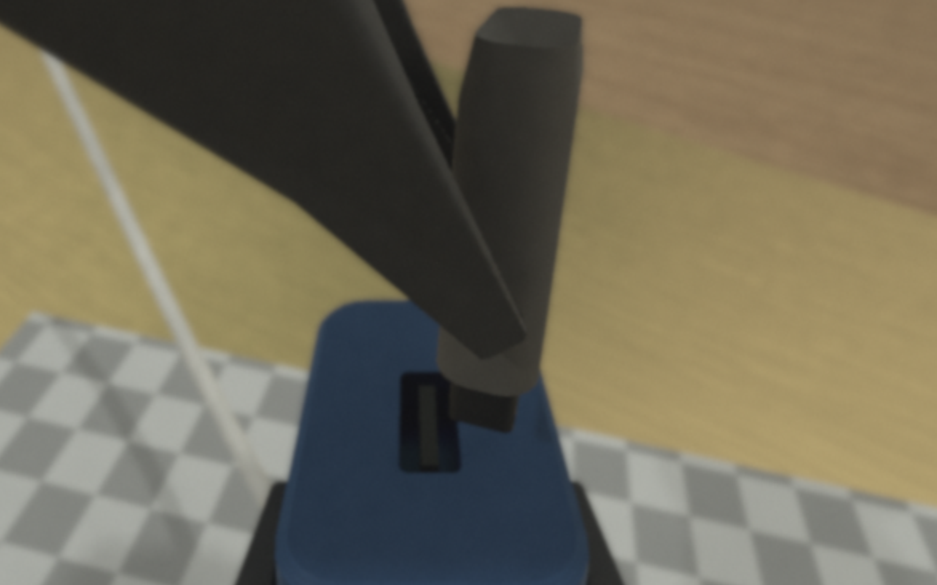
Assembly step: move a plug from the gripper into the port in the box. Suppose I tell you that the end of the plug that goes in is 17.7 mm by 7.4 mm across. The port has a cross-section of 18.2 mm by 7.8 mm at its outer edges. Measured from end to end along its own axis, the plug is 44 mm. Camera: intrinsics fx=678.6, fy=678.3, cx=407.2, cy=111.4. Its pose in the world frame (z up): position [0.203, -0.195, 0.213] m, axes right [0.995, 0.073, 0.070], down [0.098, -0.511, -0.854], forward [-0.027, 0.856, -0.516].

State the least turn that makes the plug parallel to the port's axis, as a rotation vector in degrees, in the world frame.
[-1, -3, 1]
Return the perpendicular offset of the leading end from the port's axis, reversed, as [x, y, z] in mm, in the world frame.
[-7.8, 4.3, -1.6]
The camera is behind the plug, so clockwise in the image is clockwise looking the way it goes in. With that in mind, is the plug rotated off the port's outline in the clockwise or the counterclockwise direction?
It's rotated off in the clockwise direction.
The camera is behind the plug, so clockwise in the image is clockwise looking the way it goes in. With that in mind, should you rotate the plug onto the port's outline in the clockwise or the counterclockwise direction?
Rotate it in the counterclockwise direction.
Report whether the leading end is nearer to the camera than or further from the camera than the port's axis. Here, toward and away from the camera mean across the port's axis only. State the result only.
nearer
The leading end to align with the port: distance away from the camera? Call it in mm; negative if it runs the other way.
4.3
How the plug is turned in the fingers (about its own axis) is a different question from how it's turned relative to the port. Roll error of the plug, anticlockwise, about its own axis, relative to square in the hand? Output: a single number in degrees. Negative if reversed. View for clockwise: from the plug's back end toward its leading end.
-16
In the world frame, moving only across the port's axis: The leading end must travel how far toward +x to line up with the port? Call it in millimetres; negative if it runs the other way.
-7.8
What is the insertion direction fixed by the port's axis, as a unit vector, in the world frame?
[0.08, -0.21, -0.97]
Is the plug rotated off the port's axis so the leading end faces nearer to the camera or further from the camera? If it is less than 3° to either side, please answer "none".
none
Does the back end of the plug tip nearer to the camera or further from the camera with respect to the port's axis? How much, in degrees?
nearer, 1°
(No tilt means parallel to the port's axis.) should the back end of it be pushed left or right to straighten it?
left
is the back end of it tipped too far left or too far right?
right
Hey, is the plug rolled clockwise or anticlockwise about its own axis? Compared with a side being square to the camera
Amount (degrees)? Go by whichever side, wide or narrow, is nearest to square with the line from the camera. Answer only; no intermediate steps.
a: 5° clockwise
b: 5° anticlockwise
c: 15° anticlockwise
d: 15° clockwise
a
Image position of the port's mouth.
(428,417)
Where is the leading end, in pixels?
(491,375)
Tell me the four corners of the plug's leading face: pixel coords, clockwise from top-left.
(475,325), (530,337), (512,437), (446,420)
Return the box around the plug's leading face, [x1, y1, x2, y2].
[446, 325, 530, 437]
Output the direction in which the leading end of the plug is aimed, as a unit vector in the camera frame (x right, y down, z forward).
[-0.05, 0.94, 0.34]
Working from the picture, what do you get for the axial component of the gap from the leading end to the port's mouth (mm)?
11.1 mm
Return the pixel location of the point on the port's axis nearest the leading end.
(429,349)
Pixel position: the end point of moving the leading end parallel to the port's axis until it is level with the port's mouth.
(488,446)
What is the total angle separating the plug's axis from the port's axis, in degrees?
3°
